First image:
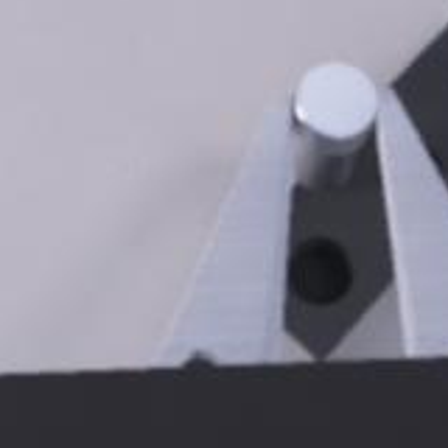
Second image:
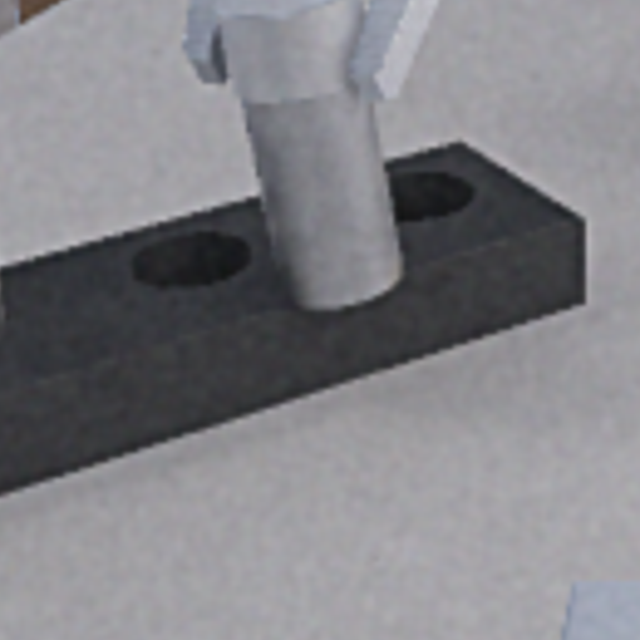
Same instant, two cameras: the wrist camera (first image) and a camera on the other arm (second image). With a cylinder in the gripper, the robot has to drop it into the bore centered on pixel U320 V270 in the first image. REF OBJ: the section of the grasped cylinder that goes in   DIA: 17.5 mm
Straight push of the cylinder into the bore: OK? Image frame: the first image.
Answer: No. Tilt the cylinder's rear end 5 degrees to the left, pivoting on its bottom. Shift the cylinder 30.5 mm toward the bottom of the picture. Then guide it straight in.

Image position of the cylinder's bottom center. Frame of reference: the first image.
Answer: [321, 162]

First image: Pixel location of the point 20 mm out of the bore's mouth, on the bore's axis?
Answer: [320, 255]

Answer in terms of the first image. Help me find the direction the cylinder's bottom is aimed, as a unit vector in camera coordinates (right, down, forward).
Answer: [-0.07, 0.41, 0.91]

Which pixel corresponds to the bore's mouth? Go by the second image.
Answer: [416, 195]

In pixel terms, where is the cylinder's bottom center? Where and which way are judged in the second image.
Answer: [341, 277]

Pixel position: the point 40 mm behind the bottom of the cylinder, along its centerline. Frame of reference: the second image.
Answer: [290, 11]

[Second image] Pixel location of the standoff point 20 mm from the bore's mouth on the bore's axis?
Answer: [408, 76]

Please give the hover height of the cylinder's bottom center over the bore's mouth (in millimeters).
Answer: 0.9 mm

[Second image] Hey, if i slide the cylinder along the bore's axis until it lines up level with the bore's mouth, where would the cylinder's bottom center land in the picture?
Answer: [342, 283]

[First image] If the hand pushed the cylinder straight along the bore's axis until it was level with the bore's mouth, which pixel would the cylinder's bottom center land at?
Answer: [321, 163]
